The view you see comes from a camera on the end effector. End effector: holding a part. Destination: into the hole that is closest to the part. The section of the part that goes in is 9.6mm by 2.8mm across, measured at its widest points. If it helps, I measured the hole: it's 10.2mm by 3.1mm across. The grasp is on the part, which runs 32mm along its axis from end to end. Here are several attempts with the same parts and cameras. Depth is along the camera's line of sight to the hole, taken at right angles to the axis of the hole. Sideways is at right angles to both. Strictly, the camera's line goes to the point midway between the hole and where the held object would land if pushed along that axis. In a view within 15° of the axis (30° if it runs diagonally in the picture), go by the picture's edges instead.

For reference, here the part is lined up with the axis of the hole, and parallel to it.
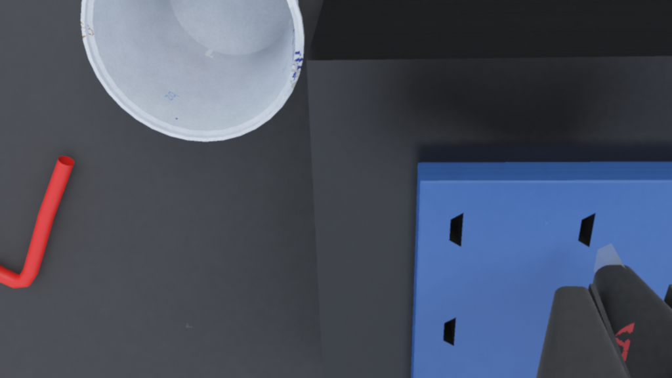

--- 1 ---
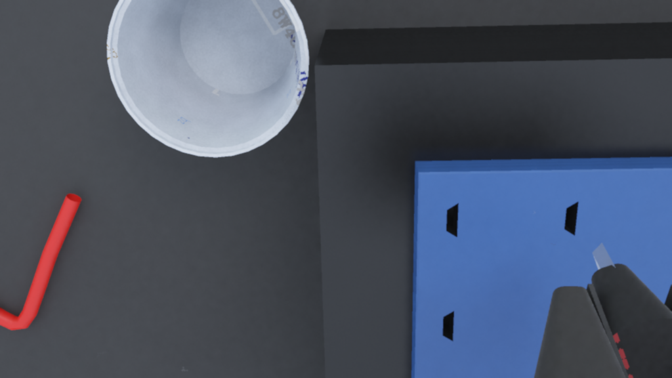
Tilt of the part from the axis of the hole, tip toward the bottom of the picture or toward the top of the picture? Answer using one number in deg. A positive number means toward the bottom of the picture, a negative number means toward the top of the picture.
-9
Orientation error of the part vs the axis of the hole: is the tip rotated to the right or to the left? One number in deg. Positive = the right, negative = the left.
2
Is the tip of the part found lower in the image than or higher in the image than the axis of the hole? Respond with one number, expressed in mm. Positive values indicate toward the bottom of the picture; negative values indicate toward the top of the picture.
-1
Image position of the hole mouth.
[571, 218]
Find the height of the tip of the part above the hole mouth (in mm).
28

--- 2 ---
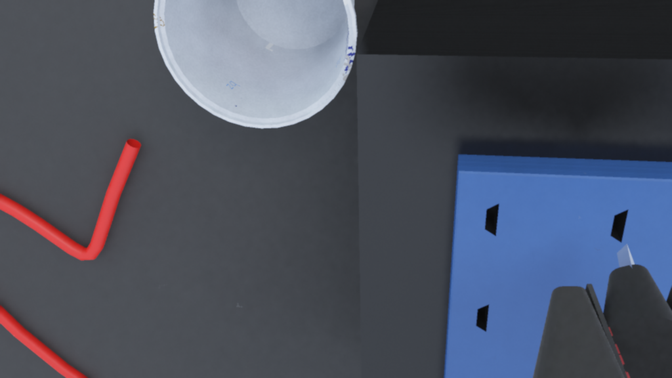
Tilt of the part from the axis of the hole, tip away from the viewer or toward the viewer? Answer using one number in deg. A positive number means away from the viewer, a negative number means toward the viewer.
3
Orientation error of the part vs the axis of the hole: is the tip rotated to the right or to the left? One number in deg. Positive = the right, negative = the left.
6
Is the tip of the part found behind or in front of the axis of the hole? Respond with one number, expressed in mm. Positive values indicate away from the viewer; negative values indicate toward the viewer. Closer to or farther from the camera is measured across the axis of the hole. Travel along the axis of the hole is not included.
-3
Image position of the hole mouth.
[618, 226]
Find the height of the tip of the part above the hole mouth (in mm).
20

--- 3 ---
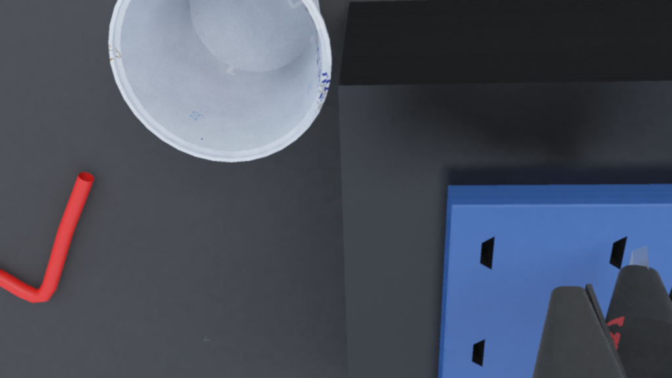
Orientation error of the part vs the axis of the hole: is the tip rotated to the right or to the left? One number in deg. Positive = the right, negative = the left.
14
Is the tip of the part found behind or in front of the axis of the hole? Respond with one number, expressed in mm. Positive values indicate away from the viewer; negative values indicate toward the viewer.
-4
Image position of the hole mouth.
[617, 253]
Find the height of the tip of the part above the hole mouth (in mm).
11

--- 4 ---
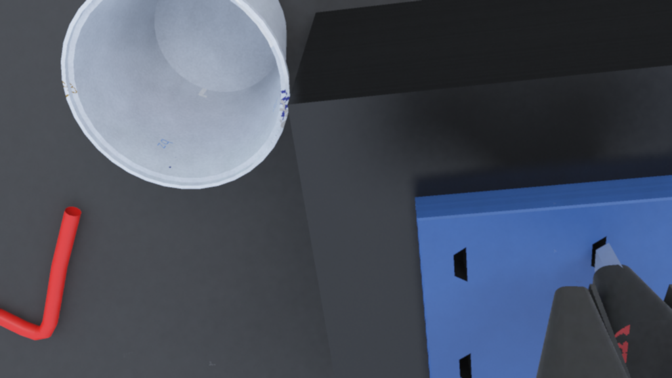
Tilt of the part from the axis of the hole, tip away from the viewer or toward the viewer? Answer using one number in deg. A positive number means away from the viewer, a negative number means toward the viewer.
0
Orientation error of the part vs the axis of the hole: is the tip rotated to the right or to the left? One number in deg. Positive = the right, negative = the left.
0
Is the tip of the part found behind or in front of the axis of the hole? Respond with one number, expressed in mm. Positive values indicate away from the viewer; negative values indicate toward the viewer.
0
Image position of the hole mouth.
[598, 254]
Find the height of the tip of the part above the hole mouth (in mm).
2

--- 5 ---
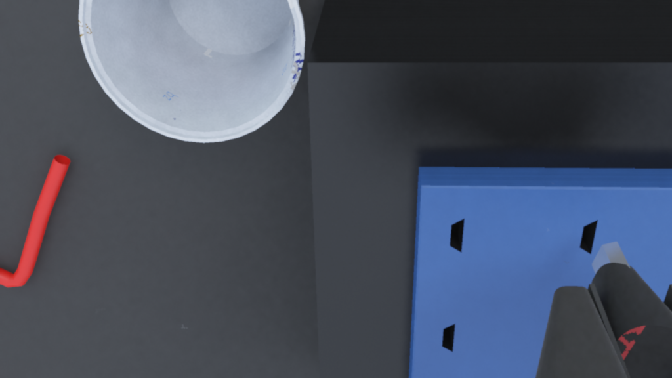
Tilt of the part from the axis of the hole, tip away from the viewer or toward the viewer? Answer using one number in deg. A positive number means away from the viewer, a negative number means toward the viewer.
-3
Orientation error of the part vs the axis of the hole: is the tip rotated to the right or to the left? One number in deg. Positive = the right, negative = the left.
2
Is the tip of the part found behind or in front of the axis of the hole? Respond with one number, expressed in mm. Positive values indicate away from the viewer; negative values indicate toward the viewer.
-2
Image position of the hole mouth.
[588, 237]
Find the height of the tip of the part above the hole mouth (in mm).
11

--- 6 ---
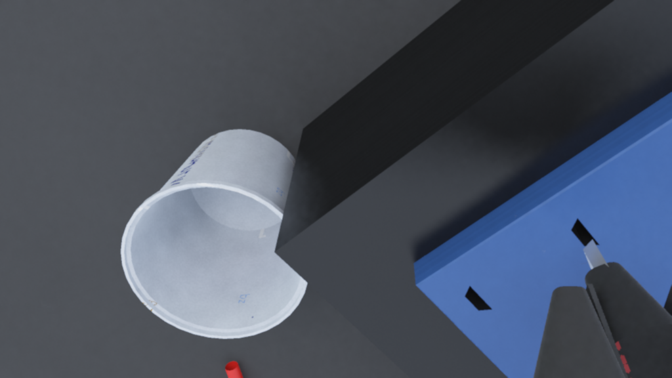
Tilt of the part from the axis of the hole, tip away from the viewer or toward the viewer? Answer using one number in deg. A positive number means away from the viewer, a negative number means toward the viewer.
-6
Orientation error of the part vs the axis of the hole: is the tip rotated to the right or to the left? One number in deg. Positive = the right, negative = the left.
-2
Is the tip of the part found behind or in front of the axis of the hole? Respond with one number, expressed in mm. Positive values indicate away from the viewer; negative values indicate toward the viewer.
-2
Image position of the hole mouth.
[583, 235]
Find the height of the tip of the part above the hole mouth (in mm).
11

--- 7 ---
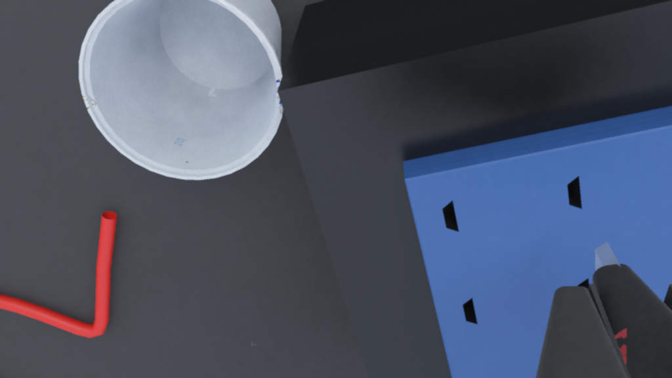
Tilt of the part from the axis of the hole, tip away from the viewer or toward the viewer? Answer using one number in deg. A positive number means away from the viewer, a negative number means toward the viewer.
0
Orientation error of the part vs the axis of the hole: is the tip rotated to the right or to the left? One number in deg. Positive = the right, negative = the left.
0
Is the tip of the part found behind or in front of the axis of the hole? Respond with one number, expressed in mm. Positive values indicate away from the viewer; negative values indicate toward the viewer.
5
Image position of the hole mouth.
[574, 193]
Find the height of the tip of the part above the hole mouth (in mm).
22
